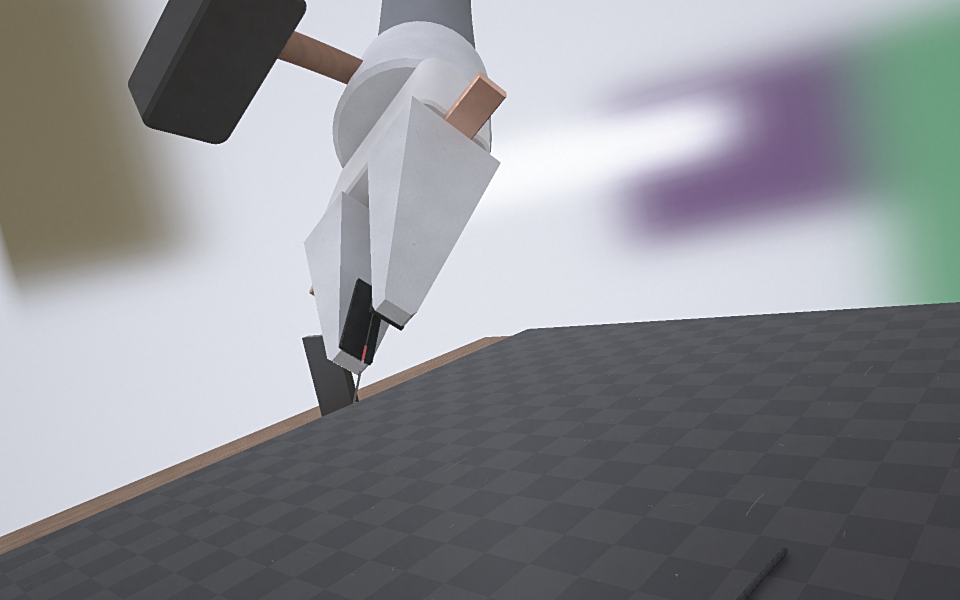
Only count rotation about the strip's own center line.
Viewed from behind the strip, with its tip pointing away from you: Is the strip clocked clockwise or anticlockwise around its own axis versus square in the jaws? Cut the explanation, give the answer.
clockwise
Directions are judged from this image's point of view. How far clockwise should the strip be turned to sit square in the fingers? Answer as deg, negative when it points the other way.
24
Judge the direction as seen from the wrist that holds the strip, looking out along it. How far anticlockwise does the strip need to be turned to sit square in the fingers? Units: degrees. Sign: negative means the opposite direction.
24
